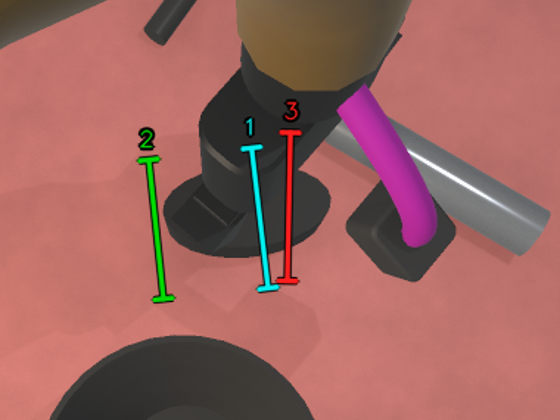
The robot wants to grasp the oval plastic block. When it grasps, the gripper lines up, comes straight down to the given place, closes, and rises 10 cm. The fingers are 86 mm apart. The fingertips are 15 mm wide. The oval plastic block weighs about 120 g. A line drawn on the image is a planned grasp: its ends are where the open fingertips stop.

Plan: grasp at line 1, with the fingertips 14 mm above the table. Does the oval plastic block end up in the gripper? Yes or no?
Yes
